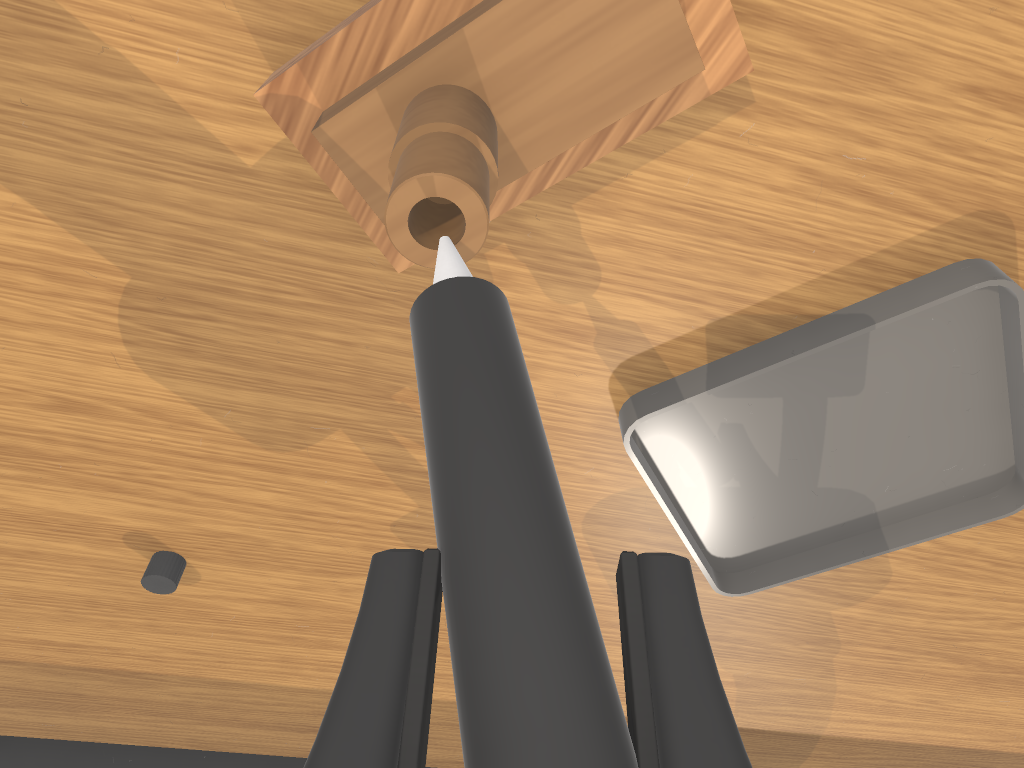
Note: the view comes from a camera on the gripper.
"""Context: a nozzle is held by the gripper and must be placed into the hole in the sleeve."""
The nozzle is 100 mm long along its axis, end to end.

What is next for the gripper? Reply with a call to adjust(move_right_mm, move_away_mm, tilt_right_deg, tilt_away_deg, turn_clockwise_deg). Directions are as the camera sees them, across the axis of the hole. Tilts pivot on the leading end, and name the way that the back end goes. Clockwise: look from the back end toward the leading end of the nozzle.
adjust(-2.0, -0.7, -10, -6, 0)
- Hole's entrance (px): (436, 224)
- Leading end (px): (444, 240)
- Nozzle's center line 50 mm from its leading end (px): (483, 433)
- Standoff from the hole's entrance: 0.0050 m
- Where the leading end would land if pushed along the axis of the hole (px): (446, 228)
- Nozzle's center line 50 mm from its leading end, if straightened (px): (425, 407)
